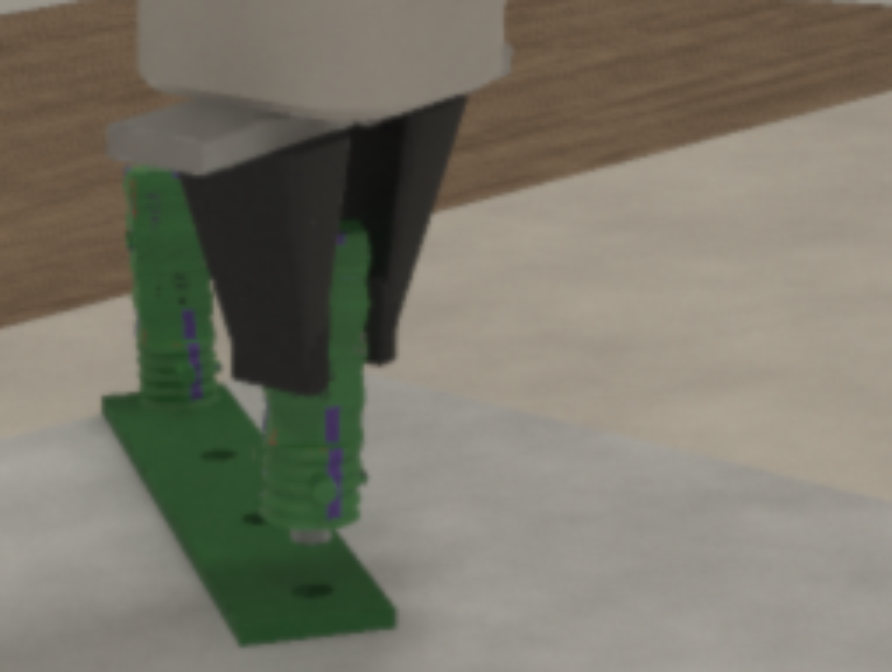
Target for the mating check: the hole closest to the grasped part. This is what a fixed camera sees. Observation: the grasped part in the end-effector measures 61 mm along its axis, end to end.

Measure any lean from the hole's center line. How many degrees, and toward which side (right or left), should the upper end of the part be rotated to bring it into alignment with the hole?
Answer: 4° to the left
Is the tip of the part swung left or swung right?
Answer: It's swung left.
